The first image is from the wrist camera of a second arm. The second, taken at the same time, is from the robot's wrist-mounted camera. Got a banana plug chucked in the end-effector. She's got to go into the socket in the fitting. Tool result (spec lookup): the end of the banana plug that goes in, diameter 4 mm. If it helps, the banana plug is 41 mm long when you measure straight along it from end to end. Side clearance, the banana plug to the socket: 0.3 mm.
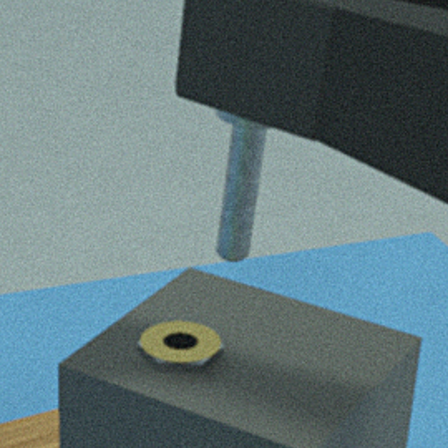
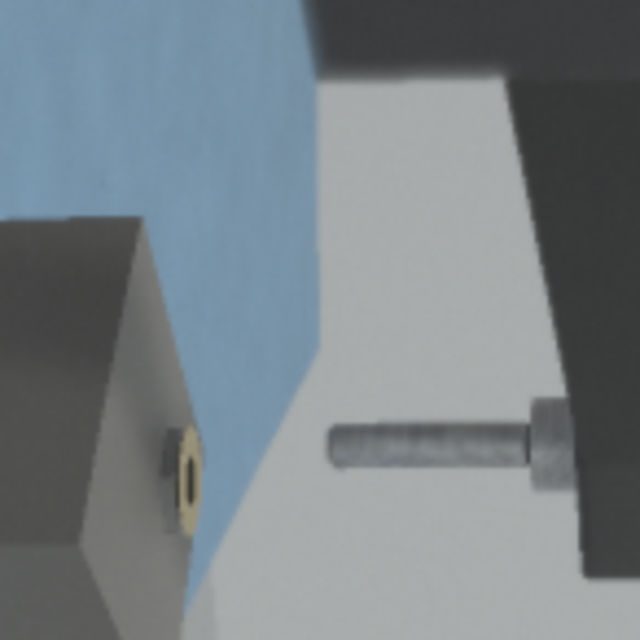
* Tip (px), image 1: x=231, y=256
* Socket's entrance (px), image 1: x=180, y=341
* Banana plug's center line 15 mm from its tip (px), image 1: x=247, y=139
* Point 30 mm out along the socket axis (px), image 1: x=189, y=115
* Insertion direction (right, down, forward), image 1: [-0.01, 0.86, 0.52]
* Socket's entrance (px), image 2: x=190, y=481
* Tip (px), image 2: x=328, y=446
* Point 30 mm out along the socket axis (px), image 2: x=515, y=483
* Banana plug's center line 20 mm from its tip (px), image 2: x=556, y=444
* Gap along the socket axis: 0.0135 m
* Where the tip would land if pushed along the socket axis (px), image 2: x=177, y=446
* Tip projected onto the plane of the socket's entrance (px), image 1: x=226, y=354
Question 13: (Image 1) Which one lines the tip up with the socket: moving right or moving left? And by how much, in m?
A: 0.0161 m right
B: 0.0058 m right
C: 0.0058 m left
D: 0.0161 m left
C
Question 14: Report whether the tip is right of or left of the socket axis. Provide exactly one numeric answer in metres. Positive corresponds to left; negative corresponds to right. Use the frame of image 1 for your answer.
-0.0058
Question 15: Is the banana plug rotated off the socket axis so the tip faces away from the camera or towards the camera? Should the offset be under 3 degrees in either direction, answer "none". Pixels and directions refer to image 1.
none
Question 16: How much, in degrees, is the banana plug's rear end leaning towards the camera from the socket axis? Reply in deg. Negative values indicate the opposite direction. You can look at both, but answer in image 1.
1
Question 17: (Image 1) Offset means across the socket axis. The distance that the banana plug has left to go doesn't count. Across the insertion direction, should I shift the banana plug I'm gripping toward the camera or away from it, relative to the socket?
I should shift it away from the camera.
